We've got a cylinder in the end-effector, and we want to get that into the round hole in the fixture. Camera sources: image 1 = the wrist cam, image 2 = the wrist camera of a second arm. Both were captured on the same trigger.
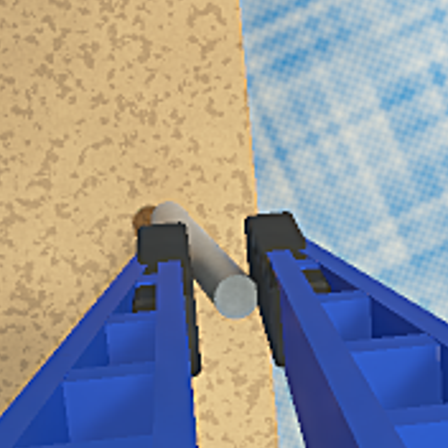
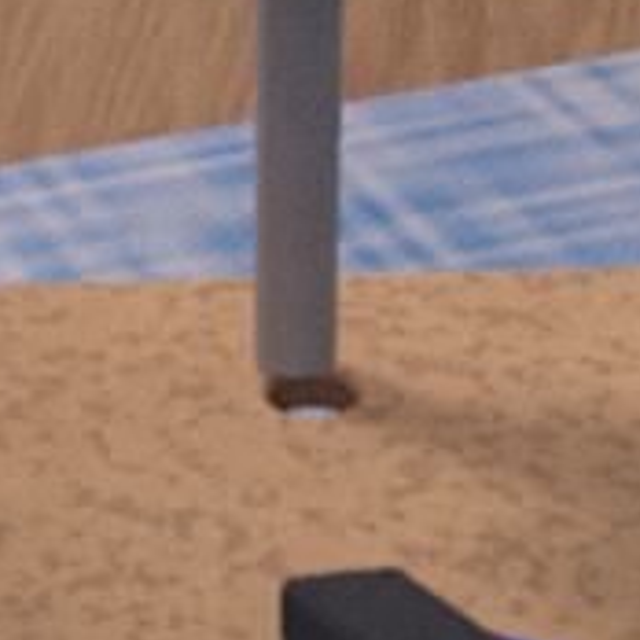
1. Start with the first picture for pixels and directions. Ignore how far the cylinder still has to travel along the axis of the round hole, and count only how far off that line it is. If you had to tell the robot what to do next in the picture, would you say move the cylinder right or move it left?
I'd say move it left.

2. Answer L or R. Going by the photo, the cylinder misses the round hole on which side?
R

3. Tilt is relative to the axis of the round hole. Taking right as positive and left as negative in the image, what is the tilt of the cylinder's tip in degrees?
-9.6°

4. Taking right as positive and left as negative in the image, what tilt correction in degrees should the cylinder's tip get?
9.6°

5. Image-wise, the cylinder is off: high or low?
High

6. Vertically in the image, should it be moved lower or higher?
Lower
